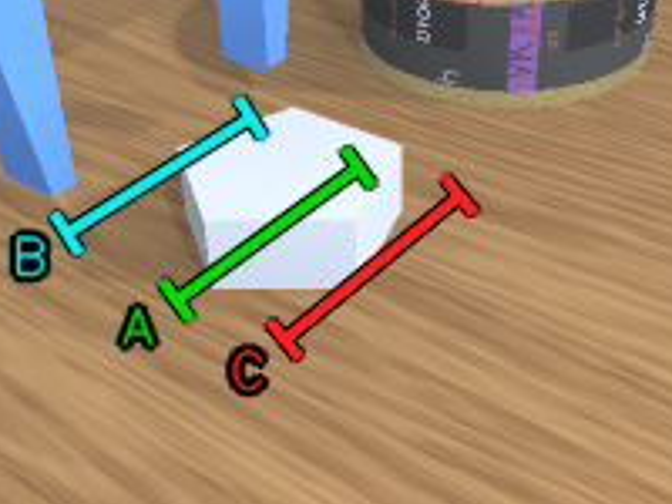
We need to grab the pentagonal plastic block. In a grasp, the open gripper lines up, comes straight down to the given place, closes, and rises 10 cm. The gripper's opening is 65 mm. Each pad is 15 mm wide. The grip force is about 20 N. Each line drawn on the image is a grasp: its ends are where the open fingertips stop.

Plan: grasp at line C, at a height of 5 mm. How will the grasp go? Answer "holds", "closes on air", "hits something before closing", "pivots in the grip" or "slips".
slips
